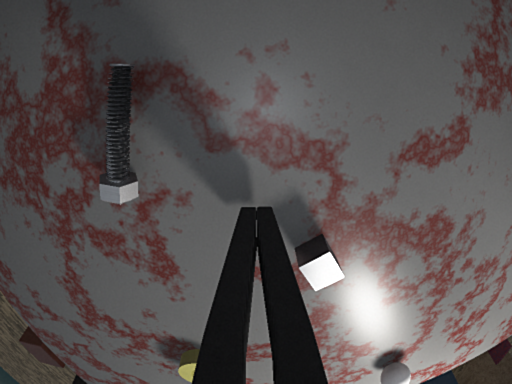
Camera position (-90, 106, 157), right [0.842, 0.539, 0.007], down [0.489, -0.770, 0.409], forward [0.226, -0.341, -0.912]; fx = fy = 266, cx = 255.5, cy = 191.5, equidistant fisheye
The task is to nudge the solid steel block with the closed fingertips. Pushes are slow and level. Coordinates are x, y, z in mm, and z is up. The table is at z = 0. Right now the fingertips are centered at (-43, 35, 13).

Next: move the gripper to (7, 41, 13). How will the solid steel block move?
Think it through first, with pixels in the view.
The push goes from (256, 221) to (322, 248).
In the view, it goes mostly right.
The center of mass is at (319, 262).
The push's line passes above the center of mass.
Pushing right, above the center of mass, turns it clockwise.
Answer: It slides, and turns clockwise by about 30° (seen from above).

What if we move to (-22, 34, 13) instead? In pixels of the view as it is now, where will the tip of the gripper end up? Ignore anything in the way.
(282, 237)

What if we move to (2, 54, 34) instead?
(336, 251)

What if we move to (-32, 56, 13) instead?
(289, 205)

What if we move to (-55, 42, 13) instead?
(246, 204)

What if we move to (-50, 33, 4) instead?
(245, 212)
